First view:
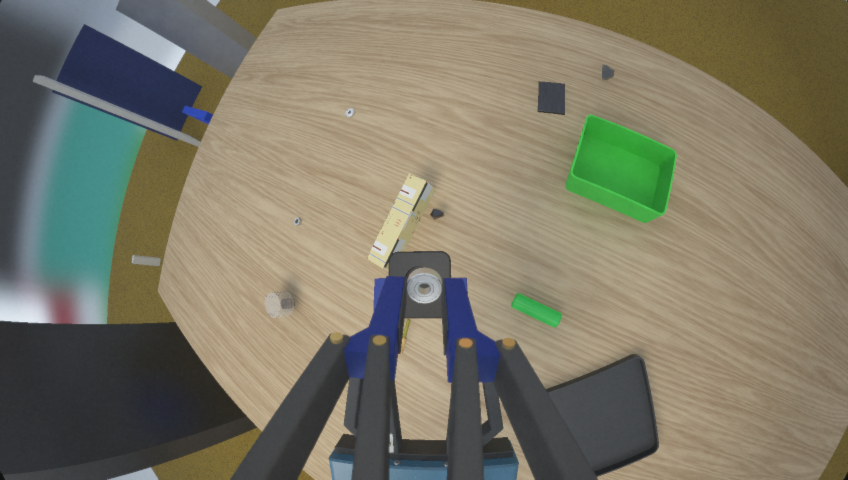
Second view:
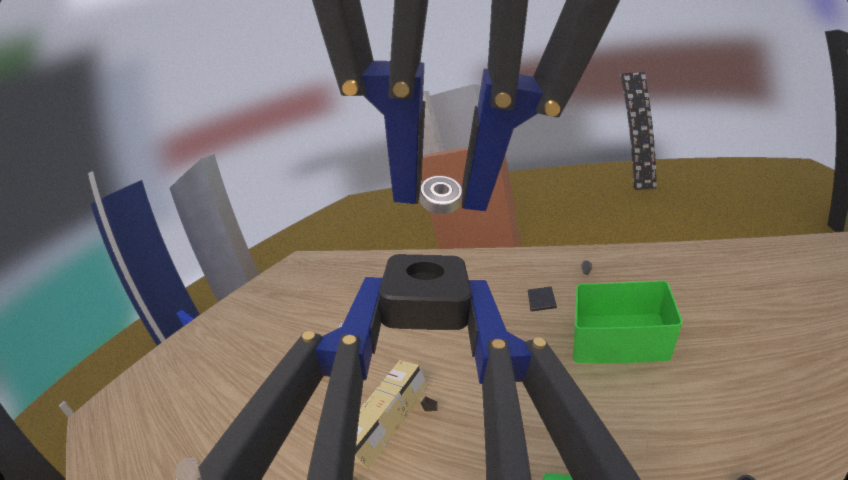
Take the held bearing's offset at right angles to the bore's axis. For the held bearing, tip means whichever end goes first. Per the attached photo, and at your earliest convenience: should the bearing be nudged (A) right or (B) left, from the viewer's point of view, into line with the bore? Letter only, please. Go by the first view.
B
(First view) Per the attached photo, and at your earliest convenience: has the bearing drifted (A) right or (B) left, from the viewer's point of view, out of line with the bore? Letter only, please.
A
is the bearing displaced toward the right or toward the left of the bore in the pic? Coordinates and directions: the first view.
toward the right
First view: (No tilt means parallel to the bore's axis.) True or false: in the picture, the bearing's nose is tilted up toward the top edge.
True
